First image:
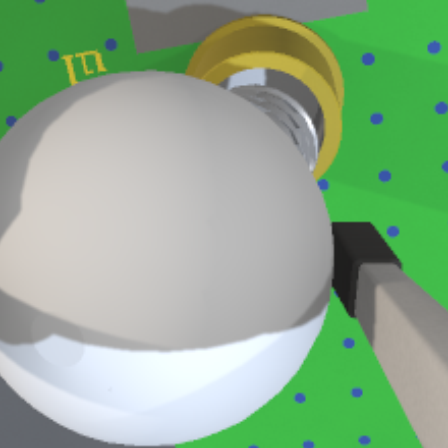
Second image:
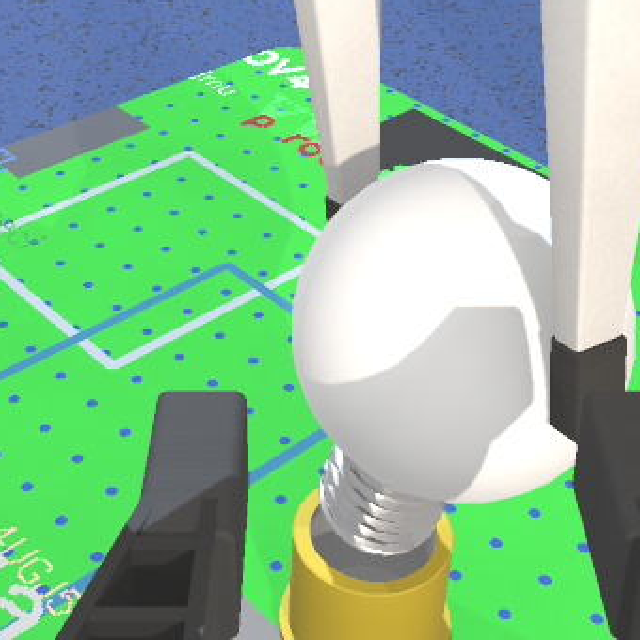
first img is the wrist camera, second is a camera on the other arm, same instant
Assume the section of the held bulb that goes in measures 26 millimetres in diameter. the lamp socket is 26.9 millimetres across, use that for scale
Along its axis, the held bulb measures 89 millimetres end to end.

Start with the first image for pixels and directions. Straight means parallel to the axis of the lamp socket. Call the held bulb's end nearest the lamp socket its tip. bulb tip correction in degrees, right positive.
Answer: -17
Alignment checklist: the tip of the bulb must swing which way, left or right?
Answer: left
